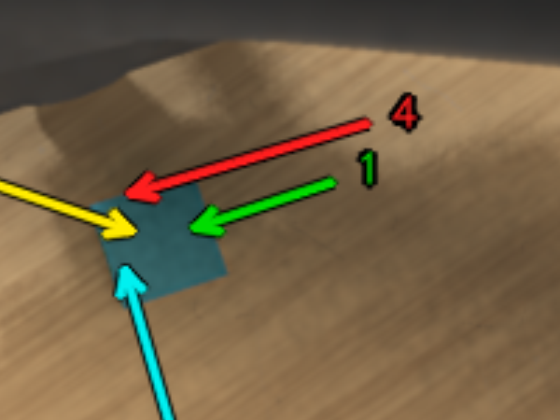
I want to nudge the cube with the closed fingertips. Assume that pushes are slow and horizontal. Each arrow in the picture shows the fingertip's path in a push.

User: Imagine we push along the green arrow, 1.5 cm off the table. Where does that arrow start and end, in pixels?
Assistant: From (331, 182) to (195, 227)

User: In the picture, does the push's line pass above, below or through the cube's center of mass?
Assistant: Through it

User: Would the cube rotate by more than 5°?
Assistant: No.
